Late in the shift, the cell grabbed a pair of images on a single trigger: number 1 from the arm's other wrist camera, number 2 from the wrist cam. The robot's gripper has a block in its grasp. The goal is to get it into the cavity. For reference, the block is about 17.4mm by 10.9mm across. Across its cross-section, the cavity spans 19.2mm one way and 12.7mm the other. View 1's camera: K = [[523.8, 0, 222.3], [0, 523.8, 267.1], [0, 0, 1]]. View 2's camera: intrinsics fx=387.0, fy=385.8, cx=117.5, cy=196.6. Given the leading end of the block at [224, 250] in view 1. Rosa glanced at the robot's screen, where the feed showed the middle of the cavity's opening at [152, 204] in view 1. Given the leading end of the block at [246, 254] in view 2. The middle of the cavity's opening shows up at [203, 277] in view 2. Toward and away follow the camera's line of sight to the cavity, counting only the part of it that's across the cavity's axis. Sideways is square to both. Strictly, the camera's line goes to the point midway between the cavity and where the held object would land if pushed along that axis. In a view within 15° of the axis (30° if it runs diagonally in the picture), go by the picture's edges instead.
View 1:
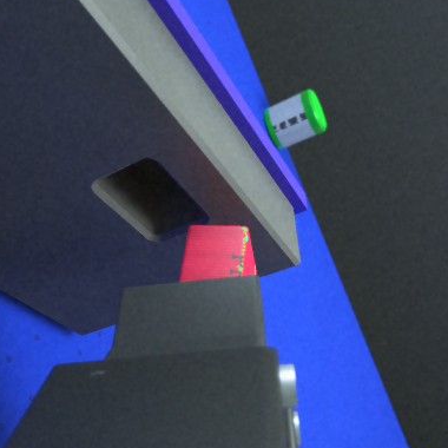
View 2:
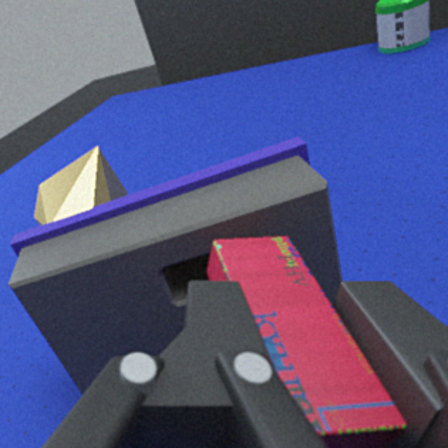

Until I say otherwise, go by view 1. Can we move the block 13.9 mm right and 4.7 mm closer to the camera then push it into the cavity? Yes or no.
No. That move goes the wrong way. Swing the block's tail end 8° right and 6° closer to the camera, pivoting on its tip. Roll it 21° counterclockwise, as seen from its tail end. Shift the block 13.9 mm left and 4.7 mm closer to the camera. Then slide it straight in.

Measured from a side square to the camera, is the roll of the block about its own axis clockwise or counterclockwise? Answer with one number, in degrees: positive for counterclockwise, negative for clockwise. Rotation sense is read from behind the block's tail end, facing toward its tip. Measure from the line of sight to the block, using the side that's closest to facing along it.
12

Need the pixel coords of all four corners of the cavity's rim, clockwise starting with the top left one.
[93, 186], [149, 159], [207, 220], [155, 240]

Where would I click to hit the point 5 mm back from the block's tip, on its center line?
[221, 273]

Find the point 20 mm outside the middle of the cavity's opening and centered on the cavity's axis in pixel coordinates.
[146, 292]

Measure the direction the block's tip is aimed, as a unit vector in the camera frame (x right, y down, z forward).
[0.12, -0.87, 0.48]

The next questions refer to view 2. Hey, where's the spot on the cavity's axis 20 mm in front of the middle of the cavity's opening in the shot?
[220, 336]

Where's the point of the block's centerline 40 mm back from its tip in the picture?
[337, 444]

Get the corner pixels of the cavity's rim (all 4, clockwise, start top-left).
[160, 270], [232, 248], [244, 284], [175, 304]

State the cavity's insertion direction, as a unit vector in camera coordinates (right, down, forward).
[0.00, -0.46, 0.89]

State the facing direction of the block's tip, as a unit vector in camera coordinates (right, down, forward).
[-0.08, -0.59, 0.80]

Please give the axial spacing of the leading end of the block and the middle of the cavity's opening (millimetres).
7.3 mm

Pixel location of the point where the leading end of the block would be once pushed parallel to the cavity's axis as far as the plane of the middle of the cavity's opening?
[237, 237]

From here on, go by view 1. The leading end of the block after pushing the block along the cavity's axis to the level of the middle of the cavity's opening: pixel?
[223, 221]
